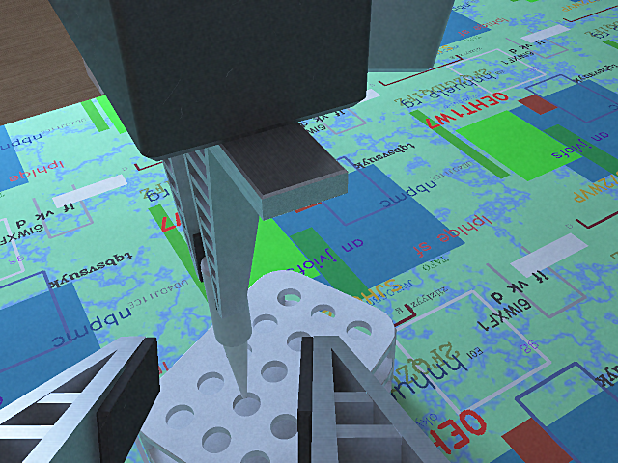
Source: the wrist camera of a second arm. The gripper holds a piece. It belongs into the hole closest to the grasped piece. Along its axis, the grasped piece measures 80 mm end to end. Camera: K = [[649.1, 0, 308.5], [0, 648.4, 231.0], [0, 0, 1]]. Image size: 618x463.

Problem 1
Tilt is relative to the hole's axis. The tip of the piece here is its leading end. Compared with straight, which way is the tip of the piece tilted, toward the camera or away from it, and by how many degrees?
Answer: Away from the camera, 2°

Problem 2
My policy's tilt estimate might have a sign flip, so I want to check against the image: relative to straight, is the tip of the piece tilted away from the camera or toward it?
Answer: The tip is tilted away from the camera.

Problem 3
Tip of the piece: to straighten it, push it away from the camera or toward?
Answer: Toward

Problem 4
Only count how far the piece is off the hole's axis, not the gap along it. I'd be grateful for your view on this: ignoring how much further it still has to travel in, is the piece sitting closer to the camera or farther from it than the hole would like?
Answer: closer
